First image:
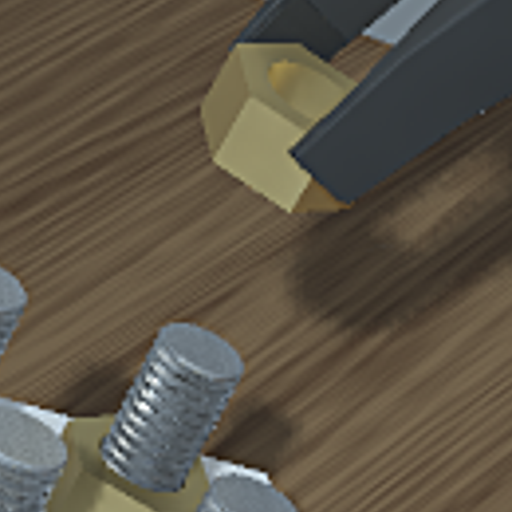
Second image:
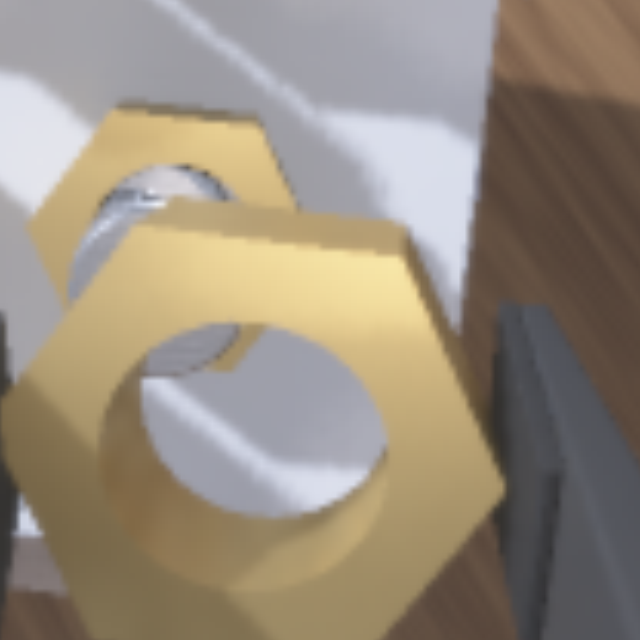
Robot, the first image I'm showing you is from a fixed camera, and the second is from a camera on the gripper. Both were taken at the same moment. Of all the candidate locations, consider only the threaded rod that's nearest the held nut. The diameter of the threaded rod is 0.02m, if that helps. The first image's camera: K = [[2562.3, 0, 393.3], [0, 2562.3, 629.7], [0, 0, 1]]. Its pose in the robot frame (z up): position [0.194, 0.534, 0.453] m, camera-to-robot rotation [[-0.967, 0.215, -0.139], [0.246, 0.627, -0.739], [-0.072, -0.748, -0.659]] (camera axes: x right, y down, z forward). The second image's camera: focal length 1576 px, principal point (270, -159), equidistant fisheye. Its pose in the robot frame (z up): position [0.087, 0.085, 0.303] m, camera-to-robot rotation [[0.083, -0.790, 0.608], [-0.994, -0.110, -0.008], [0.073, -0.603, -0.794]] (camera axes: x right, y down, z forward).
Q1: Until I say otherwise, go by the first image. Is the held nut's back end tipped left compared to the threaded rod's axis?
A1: no

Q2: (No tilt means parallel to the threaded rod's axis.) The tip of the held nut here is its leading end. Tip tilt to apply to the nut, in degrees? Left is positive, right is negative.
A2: -2.6°

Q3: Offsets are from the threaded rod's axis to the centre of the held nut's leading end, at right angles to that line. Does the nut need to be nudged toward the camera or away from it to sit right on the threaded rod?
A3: Toward it

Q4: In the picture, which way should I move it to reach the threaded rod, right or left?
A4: right

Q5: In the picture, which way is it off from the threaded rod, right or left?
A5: left

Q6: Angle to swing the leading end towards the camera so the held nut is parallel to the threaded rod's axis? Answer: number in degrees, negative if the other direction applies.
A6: 6.3

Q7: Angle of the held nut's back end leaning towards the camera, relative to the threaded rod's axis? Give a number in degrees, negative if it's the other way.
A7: 6.3
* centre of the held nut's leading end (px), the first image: (274, 159)
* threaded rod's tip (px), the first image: (203, 349)
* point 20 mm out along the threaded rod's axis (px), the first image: (245, 271)
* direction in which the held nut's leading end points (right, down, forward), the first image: [-0.48, 0.67, 0.57]
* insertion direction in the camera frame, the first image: [-0.46, 0.75, 0.48]
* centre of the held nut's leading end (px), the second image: (267, 399)
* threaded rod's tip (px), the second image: (158, 293)
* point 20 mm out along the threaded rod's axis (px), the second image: (146, 336)
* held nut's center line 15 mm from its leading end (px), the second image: (245, 452)
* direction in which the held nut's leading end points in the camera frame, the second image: [0.10, 0.10, 0.99]
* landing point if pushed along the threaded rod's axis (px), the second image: (261, 296)
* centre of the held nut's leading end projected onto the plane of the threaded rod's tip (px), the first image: (190, 319)

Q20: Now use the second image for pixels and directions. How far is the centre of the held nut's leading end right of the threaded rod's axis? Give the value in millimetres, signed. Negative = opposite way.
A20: 10.9

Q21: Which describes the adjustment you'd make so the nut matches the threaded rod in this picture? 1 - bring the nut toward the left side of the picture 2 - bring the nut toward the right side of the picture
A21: 1
